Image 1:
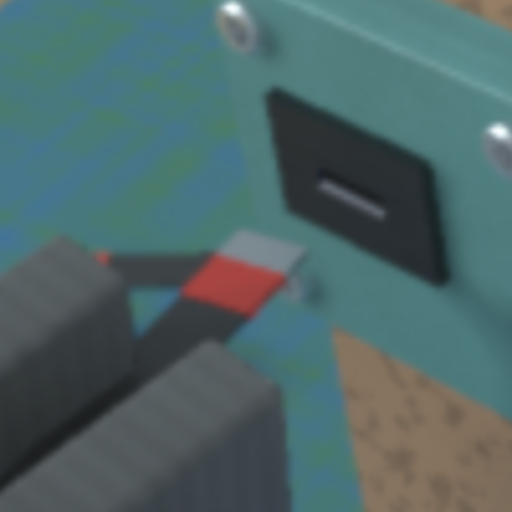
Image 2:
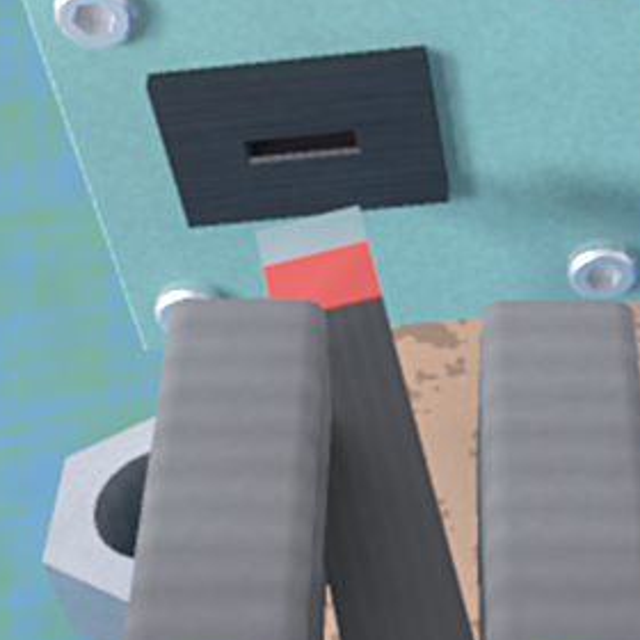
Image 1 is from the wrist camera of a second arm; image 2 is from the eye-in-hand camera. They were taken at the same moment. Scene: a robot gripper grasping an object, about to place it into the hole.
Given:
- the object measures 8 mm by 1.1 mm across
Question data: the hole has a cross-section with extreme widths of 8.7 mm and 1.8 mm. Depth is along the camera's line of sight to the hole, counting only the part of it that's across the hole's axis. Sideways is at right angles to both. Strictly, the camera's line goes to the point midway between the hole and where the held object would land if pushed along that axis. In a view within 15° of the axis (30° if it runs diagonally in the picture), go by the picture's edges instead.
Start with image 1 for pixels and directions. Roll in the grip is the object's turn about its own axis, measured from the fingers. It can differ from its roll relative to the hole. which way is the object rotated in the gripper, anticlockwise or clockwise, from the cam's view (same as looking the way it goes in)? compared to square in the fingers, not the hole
anticlockwise
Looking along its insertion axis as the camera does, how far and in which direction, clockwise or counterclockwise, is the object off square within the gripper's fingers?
It's 9° counterclockwise off square in the fingers.
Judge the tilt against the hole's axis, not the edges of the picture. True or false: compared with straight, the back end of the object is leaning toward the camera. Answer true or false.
true
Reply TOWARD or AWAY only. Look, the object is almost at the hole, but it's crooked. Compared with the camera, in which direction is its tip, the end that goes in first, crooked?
AWAY
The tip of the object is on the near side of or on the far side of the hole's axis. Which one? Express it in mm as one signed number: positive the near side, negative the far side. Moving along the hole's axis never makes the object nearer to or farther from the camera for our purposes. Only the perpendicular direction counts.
2.1
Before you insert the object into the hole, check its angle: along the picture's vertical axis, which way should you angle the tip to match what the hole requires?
Down
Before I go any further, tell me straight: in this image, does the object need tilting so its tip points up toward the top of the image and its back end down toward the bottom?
No
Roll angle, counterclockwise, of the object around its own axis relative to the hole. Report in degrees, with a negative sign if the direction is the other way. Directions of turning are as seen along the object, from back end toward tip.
1
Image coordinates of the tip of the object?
(275, 243)
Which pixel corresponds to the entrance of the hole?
(350, 191)
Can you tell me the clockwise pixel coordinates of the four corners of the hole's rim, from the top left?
(318, 169), (380, 199), (382, 214), (321, 183)
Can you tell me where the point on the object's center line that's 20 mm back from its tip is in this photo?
(150, 373)
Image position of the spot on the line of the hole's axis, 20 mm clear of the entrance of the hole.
(202, 301)
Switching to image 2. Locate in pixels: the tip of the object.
(308, 223)
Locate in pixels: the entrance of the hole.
(302, 146)
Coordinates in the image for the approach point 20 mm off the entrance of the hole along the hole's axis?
(290, 323)
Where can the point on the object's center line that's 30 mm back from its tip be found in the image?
(379, 522)
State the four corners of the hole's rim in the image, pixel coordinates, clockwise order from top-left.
(246, 143), (354, 132), (357, 149), (251, 160)
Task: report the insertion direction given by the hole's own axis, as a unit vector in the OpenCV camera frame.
[-0.04, -0.71, 0.71]
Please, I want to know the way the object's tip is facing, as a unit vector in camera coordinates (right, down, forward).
[-0.24, -0.68, 0.70]
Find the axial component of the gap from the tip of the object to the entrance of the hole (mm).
11.2 mm
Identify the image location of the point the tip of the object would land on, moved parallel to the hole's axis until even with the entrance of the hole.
(314, 129)
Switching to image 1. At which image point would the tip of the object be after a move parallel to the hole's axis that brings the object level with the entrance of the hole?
(356, 182)
